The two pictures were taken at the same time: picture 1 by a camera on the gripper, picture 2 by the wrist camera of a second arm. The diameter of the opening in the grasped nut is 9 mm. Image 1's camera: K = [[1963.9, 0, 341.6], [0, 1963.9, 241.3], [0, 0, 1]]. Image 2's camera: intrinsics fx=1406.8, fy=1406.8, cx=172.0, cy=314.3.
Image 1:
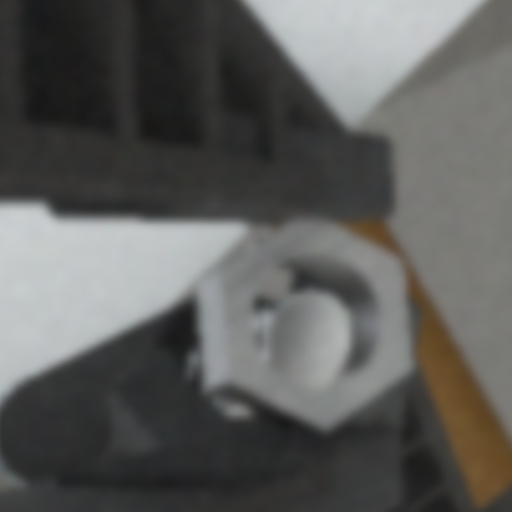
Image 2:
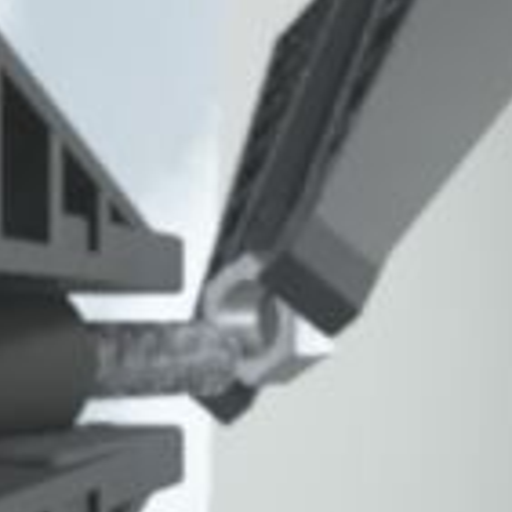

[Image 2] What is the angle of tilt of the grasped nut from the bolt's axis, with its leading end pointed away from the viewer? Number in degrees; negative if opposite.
-0.7

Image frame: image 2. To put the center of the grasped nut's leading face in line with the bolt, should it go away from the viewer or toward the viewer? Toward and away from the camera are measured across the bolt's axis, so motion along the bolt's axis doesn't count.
toward

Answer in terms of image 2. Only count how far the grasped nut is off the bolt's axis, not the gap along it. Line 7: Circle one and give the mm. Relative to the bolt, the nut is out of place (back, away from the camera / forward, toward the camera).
Back, away from the camera, 2 mm
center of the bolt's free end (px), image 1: (313, 342)
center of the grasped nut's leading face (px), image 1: (289, 330)
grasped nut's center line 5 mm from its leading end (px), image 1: (309, 322)
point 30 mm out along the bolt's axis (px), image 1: (465, 291)
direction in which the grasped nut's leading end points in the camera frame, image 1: [-0.30, 0.15, 0.94]
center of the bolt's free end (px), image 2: (211, 357)
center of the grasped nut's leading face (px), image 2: (247, 320)
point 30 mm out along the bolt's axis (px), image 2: (381, 351)
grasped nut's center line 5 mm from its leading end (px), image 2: (276, 319)
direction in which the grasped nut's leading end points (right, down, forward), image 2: [-0.68, 0.02, -0.73]
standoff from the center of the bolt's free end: 9 mm
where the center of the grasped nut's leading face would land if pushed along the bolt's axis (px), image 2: (194, 320)
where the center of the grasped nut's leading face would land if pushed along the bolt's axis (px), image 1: (255, 343)
